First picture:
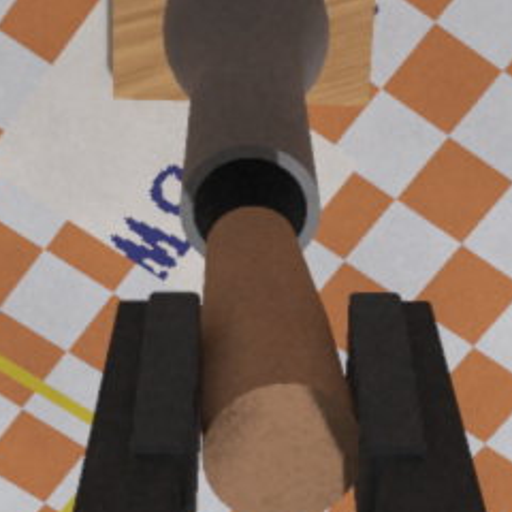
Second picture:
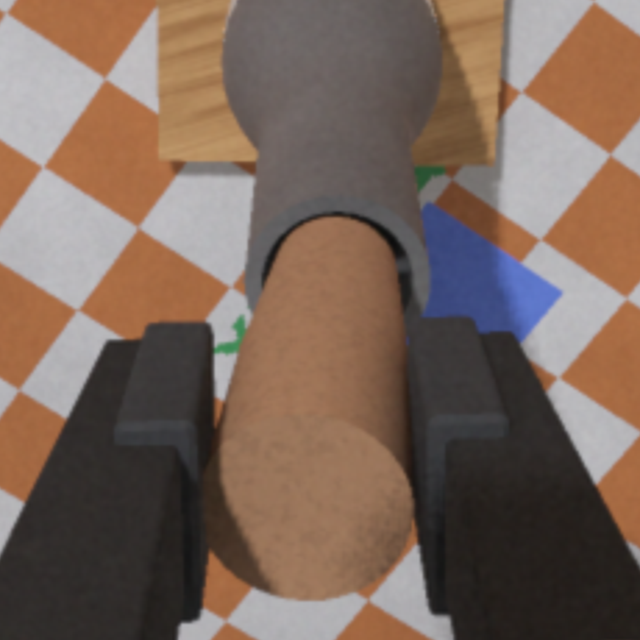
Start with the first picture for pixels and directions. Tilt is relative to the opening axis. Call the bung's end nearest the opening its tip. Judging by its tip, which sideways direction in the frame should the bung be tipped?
Right
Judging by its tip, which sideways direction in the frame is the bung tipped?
Left
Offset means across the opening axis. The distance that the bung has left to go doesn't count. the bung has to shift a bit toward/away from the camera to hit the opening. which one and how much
toward, 3 mm
